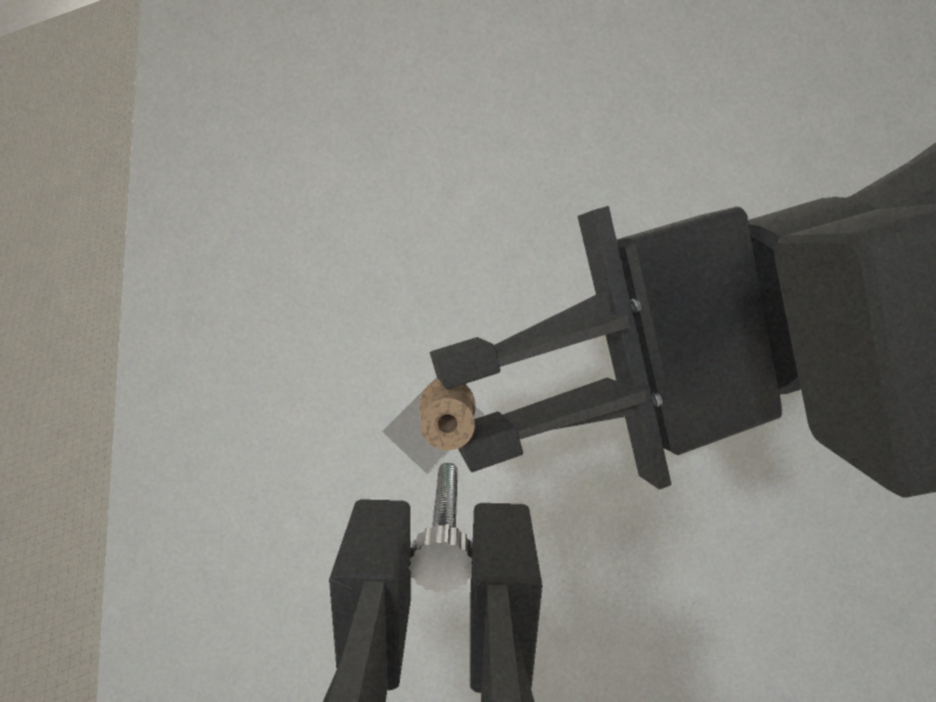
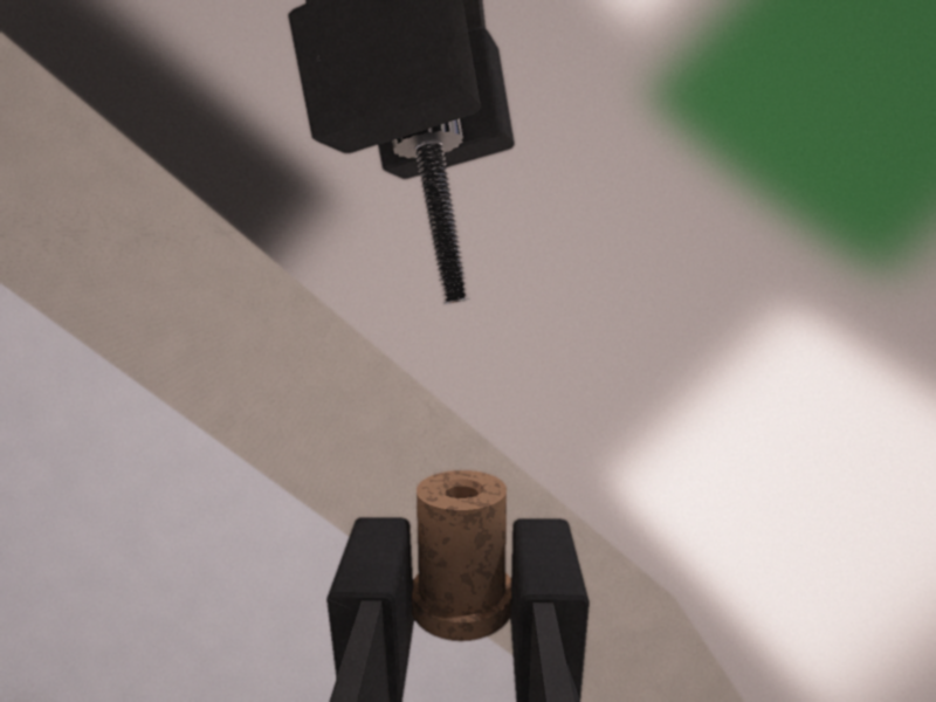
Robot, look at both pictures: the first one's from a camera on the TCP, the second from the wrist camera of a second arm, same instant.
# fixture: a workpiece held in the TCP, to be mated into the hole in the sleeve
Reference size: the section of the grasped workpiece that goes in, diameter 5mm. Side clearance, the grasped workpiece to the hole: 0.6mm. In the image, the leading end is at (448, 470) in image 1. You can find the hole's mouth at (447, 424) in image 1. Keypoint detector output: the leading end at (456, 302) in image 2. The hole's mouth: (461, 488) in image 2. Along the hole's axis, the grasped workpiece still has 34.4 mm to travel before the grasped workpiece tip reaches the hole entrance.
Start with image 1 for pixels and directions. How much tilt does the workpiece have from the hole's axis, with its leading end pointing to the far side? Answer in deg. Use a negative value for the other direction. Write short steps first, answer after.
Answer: Leading end at (448, 470)
30 mm back along its center line: (441, 561)
If it were straight, that would be at (448, 533)
The difference has a component of 29.0 px to the far side
At about 4.99 px/mm, that's 29.0 / 4.99 = 5.8 mm
Its tail end leans asin(5.8 / 30) = 11° that way, so its leading end points to the near side
Final answer: -11
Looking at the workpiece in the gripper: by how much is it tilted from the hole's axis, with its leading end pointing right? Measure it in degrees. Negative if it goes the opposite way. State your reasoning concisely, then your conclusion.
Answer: Leading end at (448, 470)
30 mm back along its center line: (441, 561)
If it were straight, that would be at (448, 533)
The difference has a component of 6.9 px left
At about 5.39 px/mm, that's 6.9 / 5.39 = 1.3 mm
Its tail end leans asin(1.3 / 30) = 2° that way, so its leading end points right
Final answer: 2
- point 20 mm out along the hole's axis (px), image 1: (447, 447)
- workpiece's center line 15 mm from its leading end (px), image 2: (441, 216)
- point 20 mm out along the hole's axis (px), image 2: (461, 383)
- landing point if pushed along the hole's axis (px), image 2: (458, 488)
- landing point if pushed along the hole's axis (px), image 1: (448, 426)
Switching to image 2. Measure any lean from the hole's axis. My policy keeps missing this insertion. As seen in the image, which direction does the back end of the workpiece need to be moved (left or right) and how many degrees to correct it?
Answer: Right, 10 degrees
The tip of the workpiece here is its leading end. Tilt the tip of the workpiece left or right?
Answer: Left
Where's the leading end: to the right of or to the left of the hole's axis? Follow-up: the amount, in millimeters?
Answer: left, 0.7 mm
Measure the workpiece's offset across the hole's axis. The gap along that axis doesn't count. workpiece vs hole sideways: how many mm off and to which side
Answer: 0.7 mm, left
